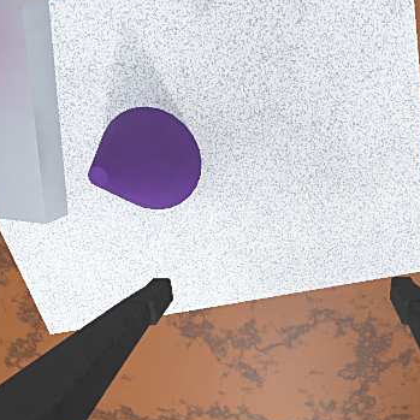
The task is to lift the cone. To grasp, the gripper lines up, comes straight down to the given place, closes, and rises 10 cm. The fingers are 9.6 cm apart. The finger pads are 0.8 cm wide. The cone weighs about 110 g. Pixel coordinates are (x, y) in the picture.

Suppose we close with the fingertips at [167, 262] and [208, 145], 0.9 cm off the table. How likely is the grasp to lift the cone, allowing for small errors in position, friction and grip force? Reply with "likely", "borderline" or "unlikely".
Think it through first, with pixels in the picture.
Way in: clear.
The fingers overlap it by 0.1 cm from their tips.
They only catch its edge, so the first finger pushes it aside.
Answer: unlikely
